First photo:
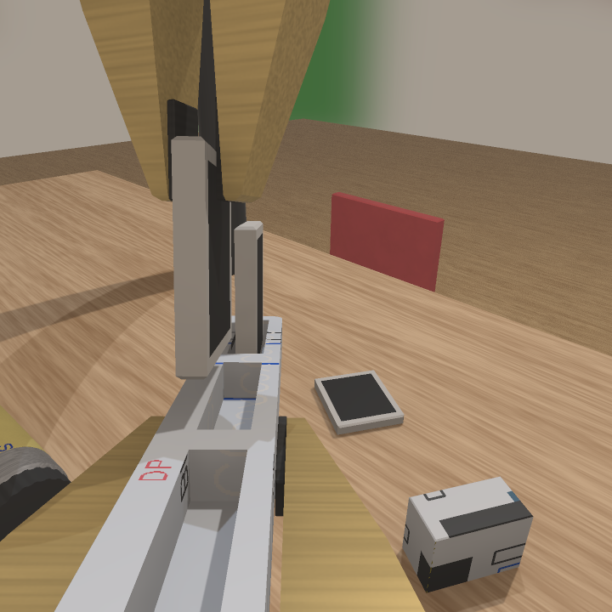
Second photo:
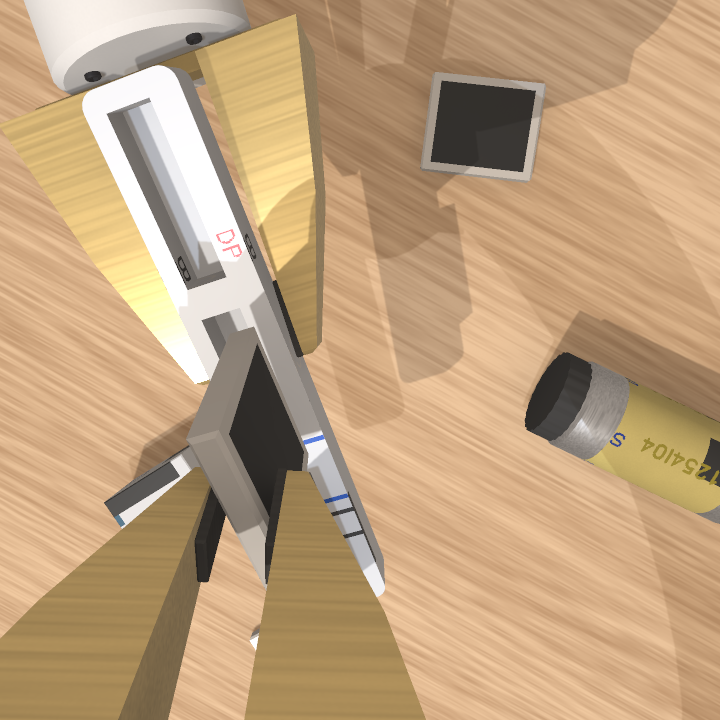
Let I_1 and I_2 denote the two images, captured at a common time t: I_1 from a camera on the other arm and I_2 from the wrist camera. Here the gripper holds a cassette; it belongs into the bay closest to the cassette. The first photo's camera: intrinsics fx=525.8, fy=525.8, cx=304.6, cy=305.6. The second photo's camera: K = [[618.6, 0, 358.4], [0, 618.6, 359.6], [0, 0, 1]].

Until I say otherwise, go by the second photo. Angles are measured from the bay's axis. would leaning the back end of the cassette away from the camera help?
no

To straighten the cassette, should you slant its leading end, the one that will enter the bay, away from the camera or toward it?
away

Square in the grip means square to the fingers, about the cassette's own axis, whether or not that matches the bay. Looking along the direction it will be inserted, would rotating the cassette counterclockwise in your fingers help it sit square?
No

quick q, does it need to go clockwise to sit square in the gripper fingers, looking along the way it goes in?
yes

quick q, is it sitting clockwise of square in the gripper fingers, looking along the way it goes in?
no

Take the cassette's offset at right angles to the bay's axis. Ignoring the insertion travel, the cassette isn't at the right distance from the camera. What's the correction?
Move it farther from the camera.

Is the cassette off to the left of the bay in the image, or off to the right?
It's off to the right.

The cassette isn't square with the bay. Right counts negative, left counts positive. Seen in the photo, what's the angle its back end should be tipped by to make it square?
2°

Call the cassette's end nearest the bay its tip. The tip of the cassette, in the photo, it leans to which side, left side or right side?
left
